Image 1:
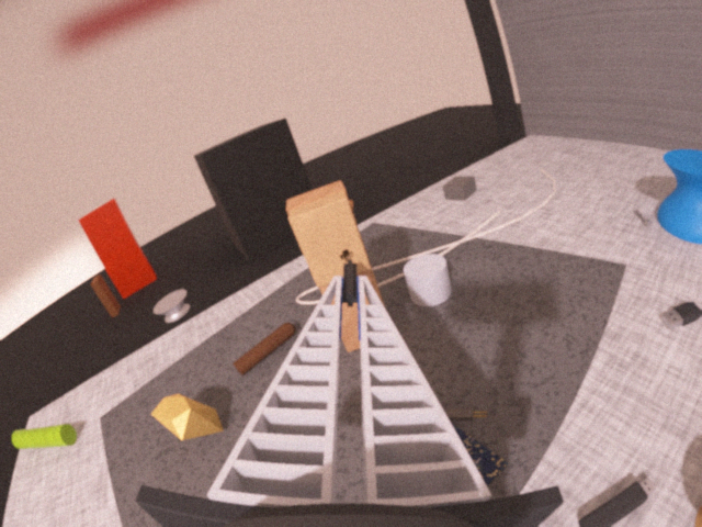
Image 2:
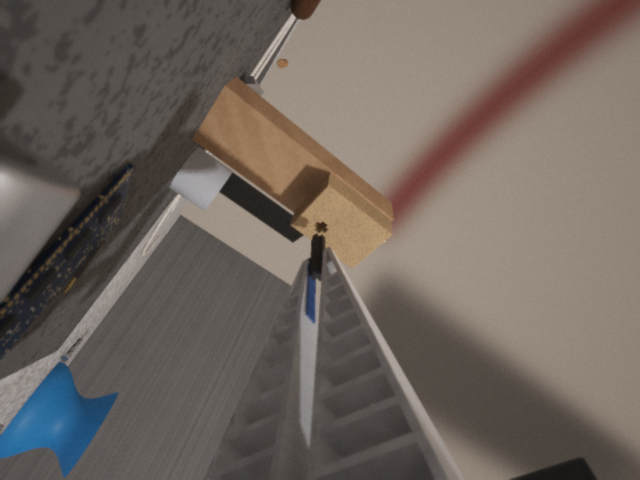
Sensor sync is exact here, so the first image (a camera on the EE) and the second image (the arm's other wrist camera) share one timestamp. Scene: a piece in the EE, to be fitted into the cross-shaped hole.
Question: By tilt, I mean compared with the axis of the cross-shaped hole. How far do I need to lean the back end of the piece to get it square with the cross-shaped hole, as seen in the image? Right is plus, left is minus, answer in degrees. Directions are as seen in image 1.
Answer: 9°
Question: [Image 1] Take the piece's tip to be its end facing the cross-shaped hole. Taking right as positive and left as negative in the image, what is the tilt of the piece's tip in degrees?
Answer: 9°
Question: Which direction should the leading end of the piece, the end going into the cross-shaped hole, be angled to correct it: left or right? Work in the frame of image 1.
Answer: left
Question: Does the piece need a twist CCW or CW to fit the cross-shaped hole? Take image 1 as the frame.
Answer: It needs an 18° twist CCW.
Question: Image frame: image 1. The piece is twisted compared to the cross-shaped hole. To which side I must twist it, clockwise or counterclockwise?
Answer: Counterclockwise
